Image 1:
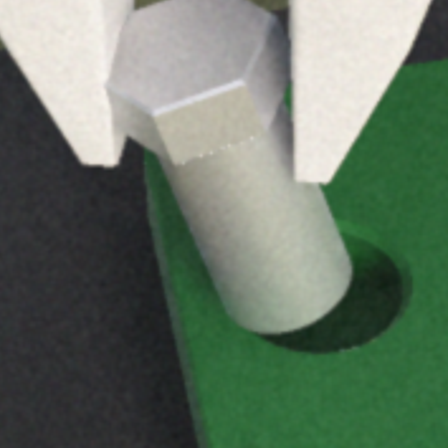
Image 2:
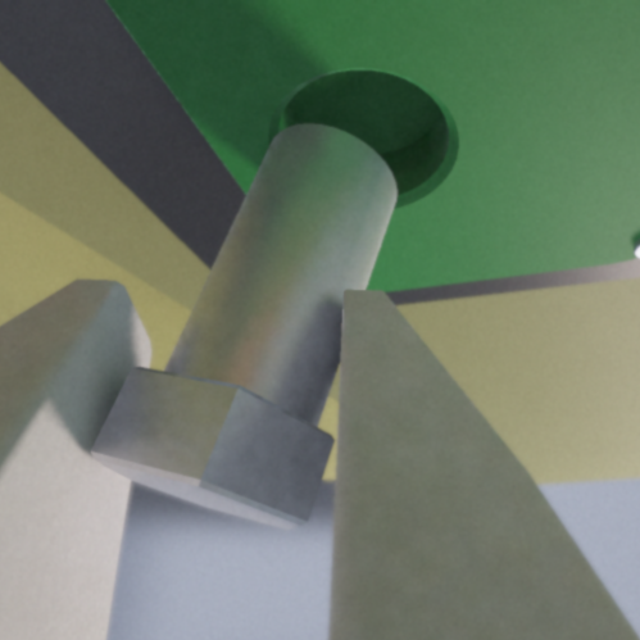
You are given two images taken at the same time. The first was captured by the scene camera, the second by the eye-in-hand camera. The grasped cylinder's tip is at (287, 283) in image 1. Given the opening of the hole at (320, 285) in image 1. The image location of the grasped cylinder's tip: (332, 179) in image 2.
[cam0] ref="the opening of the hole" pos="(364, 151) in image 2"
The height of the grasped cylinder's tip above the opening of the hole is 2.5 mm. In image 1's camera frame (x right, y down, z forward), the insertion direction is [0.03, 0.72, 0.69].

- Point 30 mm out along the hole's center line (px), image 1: (316, 117)
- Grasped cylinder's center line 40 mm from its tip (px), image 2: (210, 481)
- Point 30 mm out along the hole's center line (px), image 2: (359, 376)
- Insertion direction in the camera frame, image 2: [0.00, -0.94, 0.34]
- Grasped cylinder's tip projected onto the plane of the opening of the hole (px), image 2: (333, 164)
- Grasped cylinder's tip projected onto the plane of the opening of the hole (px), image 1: (287, 296)
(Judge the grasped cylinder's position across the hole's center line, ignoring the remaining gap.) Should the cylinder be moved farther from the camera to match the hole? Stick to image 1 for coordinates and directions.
Yes
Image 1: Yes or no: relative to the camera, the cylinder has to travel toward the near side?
No
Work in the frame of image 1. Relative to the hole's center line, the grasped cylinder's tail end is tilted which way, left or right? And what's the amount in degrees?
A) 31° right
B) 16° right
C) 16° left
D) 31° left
C
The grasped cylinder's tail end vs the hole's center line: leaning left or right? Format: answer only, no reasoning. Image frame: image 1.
Left
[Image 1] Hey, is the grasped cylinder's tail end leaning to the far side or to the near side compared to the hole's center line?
Far side
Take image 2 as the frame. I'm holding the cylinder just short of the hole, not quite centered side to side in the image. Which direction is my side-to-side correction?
Rightward.
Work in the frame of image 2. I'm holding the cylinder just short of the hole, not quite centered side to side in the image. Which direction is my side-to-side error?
Leftward.
